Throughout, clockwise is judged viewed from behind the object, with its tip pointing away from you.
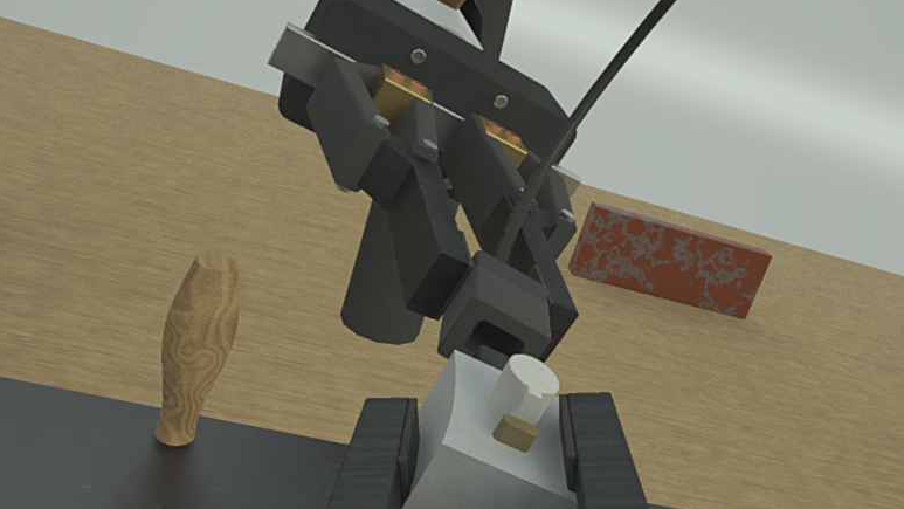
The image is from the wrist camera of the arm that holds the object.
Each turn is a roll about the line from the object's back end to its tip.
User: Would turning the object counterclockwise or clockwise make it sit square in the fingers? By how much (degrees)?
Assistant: counterclockwise, 29 degrees
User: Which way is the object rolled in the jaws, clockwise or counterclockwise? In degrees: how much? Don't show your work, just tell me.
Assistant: clockwise, 29 degrees
